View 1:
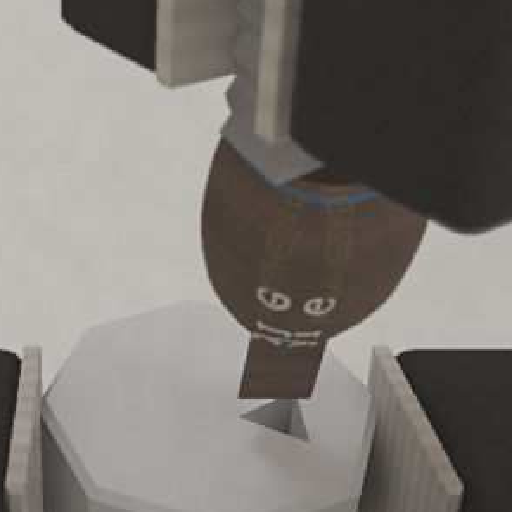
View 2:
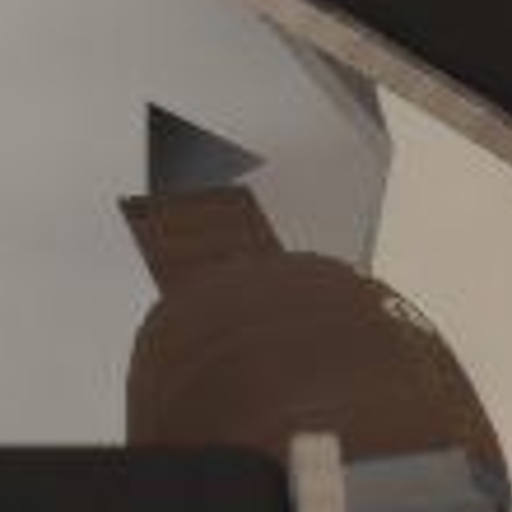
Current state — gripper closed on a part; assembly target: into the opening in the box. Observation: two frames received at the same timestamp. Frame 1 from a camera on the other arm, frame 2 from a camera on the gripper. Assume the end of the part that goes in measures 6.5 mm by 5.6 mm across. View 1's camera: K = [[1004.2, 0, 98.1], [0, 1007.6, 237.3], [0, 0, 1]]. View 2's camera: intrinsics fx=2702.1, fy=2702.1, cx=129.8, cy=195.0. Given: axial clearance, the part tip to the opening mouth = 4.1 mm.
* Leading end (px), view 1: [270, 382]
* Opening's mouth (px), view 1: [280, 416]
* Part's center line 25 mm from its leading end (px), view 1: [322, 173]
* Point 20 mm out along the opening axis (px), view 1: [306, 232]
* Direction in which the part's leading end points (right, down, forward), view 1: [-0.03, 0.70, 0.71]
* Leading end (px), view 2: [180, 222]
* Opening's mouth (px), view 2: [187, 163]
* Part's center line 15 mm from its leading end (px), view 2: [268, 401]
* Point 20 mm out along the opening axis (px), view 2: [218, 365]
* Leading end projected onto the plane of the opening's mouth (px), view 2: [174, 184]
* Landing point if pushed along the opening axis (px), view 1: [266, 416]

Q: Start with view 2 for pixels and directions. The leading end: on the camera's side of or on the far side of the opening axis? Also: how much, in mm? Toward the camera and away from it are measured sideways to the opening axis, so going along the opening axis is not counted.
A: Far side, 1.1 mm

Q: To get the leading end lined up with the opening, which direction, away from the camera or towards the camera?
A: Towards

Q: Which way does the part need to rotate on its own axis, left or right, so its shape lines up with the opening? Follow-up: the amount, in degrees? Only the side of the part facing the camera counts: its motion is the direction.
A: Right, 29.7 degrees

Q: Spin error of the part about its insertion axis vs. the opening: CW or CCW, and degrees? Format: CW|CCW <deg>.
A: CCW 29.7

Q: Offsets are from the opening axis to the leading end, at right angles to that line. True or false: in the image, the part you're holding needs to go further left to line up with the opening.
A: False

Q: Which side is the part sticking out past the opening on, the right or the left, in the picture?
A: left

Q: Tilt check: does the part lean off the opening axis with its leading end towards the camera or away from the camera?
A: Towards

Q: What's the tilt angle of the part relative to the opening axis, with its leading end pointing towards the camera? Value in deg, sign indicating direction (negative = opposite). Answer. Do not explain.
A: +6.9

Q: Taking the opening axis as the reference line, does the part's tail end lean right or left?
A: Right

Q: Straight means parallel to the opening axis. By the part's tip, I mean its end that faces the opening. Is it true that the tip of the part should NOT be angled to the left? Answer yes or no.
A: yes
